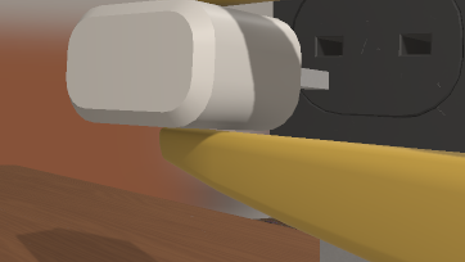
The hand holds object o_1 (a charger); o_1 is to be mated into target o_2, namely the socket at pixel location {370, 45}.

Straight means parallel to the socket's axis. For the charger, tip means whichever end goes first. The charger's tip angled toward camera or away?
toward
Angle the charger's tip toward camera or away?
away
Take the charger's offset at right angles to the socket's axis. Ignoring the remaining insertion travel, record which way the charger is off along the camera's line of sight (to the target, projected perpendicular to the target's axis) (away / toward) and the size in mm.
Away, 14.8 mm
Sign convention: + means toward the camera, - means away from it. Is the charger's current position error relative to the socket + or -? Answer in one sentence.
The error is -.
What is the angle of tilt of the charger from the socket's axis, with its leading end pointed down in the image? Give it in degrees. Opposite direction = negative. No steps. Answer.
1
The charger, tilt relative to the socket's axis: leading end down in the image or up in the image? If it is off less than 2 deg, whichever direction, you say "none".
none
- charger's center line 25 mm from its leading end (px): (213, 72)
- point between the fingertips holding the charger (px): (170, 69)
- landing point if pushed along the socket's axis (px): (309, 83)
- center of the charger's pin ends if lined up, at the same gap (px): (341, 40)
